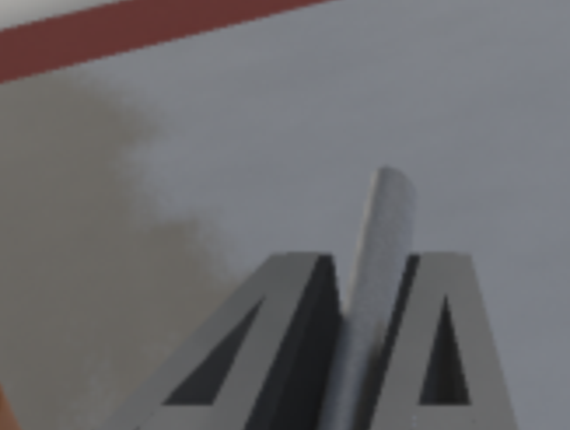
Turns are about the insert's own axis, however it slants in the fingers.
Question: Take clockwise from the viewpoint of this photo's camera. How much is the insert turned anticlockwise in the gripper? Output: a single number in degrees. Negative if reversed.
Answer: 22
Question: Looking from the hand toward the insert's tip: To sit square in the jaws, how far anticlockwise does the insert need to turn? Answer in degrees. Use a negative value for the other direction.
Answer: -22
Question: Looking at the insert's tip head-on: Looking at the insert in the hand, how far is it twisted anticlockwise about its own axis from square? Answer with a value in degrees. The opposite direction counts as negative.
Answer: -22
